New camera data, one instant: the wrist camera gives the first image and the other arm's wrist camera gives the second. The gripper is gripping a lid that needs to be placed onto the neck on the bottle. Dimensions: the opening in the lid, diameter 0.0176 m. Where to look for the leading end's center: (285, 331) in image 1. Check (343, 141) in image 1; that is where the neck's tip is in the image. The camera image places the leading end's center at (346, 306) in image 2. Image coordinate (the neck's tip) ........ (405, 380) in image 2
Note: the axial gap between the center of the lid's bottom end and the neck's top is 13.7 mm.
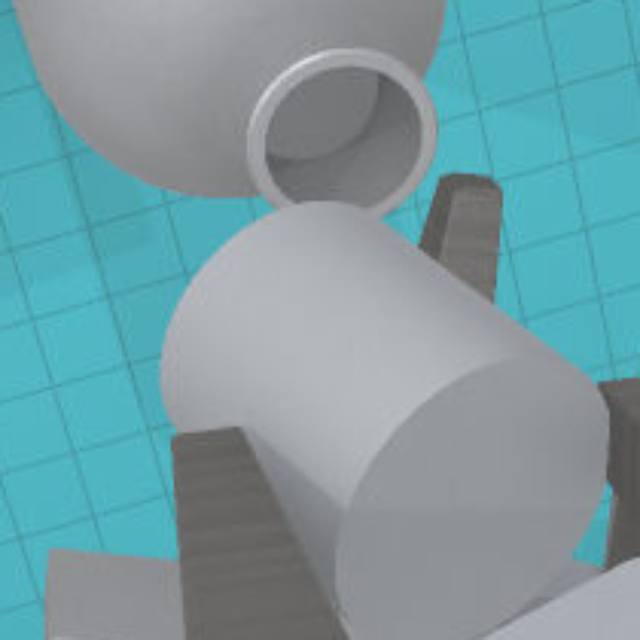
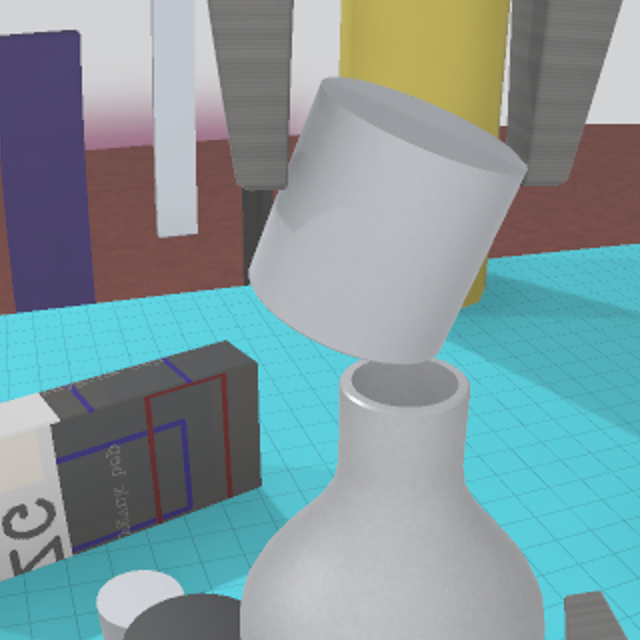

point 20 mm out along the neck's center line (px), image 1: (430, 256)
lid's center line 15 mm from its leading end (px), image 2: (401, 178)
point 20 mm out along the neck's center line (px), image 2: (413, 222)
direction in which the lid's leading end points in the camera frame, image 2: [-0.39, 0.83, 0.39]
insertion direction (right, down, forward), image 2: [-0.06, 0.91, 0.40]
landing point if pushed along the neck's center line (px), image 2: (343, 419)
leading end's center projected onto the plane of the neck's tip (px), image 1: (240, 246)
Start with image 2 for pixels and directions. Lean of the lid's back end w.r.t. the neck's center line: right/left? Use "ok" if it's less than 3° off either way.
right
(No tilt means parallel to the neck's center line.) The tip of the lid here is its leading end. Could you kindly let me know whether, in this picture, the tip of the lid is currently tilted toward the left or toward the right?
The tip is tilted toward the left.
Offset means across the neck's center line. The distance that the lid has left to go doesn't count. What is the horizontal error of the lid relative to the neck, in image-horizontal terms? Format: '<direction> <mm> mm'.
left 6.9 mm
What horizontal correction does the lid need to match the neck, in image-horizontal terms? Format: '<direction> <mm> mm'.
right 6.9 mm
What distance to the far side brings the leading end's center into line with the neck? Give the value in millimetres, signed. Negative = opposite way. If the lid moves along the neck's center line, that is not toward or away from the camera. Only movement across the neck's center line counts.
9.9
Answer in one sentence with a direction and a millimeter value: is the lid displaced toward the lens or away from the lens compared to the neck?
It is displaced 9.9 mm toward the lens.
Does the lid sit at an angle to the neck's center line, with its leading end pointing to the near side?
no
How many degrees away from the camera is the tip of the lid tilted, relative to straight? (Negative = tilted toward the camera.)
2°
